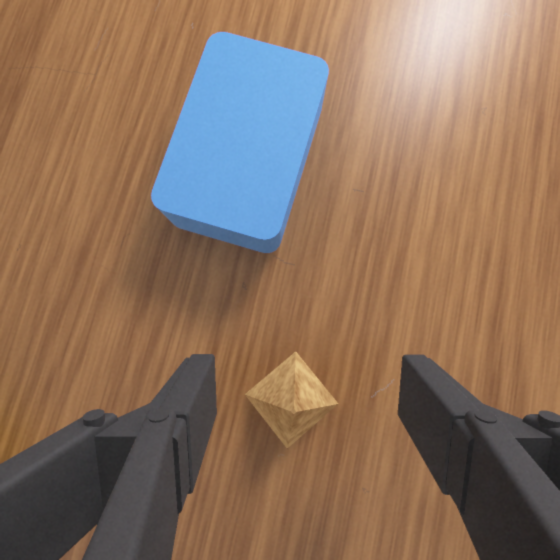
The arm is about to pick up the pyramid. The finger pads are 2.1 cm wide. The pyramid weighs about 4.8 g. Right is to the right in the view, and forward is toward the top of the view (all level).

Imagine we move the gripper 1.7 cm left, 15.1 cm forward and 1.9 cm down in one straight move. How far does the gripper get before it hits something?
About 8.3 cm

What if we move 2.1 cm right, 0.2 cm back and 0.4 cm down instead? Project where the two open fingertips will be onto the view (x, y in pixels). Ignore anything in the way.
[275, 389] and [453, 390]

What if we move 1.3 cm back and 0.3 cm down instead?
[216, 421] and [398, 422]

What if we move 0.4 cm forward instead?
[216, 373] and [398, 373]

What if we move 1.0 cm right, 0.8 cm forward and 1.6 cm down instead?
[248, 356] and [408, 357]

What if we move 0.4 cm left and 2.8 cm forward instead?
[207, 306] and [384, 306]

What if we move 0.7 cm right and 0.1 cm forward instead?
[236, 383] and [419, 384]
